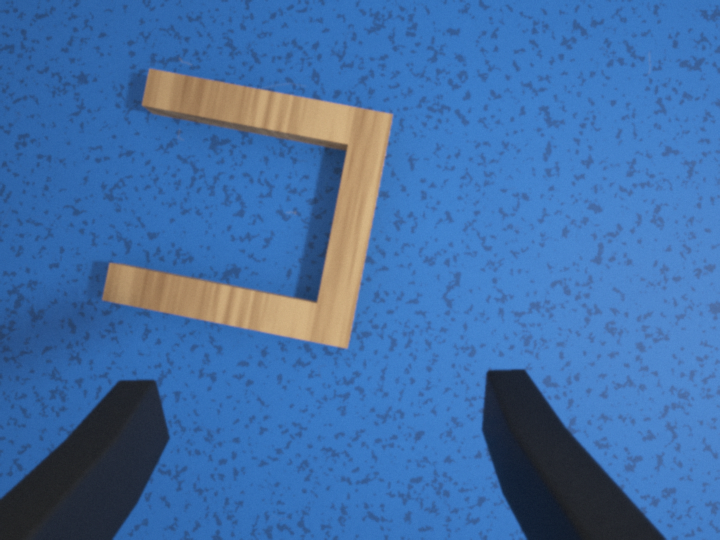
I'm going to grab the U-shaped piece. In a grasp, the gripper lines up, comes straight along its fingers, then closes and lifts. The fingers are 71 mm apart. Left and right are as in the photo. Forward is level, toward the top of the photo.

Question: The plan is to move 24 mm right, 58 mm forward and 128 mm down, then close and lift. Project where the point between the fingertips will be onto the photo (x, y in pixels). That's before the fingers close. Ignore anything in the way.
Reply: [396, 219]

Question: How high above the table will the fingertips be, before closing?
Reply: 8 mm

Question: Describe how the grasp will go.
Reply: It's held firmly, and lifts cleanly.

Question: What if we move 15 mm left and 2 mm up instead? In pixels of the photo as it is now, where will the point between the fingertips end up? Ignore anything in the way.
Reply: [253, 408]

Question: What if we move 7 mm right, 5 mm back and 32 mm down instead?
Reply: [356, 394]
